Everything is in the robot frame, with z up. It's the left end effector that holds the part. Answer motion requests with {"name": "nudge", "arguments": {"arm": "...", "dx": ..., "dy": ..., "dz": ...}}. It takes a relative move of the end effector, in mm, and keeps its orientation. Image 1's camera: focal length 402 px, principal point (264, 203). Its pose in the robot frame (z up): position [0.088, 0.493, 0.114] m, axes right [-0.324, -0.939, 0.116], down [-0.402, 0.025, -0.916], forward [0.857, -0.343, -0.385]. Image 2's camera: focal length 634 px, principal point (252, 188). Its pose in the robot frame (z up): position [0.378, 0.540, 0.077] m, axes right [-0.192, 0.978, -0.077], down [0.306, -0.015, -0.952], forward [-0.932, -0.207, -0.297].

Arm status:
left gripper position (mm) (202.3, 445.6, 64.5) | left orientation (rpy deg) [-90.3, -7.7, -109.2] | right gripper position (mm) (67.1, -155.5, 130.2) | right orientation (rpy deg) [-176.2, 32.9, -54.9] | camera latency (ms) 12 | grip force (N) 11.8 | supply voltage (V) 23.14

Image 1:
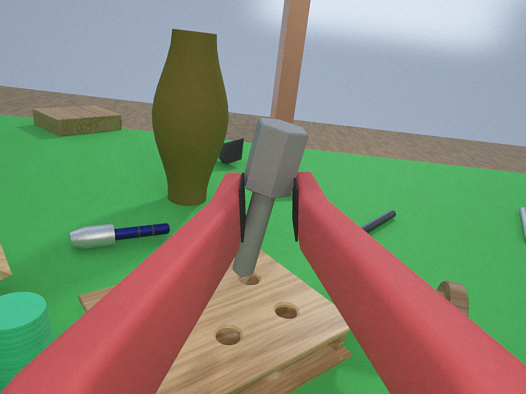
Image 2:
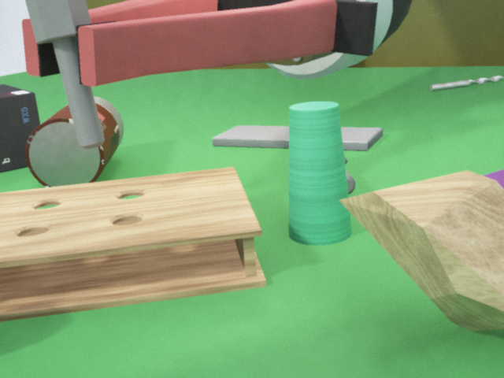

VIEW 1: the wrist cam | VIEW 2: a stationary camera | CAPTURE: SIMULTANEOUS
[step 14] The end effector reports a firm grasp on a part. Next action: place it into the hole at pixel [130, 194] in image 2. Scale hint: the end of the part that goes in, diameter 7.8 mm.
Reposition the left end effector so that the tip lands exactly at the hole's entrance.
{"name": "nudge", "arguments": {"arm": "left", "dx": -9.5, "dy": 6.0, "dz": -18.5}}
